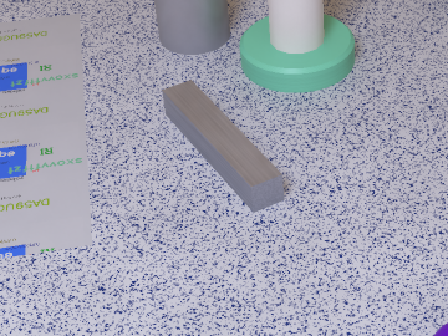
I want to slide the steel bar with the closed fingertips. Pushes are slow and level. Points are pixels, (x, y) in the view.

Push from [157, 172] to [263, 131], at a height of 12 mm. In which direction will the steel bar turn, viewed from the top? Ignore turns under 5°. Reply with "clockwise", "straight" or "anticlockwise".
anticlockwise
